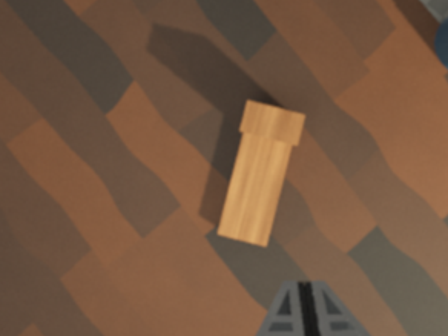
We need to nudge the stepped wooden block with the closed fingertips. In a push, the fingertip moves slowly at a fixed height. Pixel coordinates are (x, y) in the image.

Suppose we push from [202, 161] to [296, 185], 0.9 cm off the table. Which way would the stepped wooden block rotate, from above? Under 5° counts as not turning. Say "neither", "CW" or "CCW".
CCW
